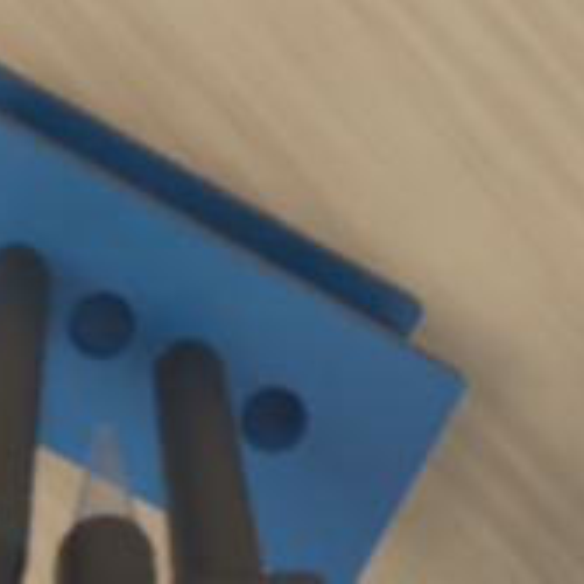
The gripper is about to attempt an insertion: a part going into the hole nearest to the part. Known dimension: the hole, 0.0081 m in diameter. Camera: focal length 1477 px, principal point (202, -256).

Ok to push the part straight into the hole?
Yes. It's lined up and straight, so slide it straight in.
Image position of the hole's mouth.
(101, 325)
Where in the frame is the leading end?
(103, 429)
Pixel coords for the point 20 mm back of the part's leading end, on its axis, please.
(104, 538)
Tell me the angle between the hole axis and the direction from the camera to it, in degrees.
22°
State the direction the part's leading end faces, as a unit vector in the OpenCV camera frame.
[-0.07, 0.00, 1.00]
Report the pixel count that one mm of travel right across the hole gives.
8.6
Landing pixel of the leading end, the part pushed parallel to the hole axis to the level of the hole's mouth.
(102, 324)
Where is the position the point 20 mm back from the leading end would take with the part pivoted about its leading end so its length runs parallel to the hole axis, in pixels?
(104, 538)
